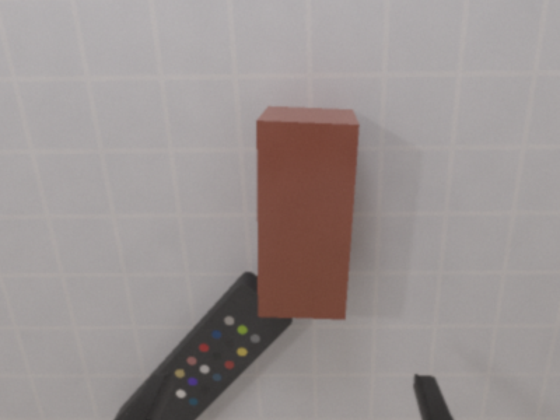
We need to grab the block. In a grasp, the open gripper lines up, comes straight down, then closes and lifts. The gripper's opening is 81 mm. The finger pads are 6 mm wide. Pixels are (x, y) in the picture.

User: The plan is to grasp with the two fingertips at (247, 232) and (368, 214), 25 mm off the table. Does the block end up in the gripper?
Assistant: Yes.
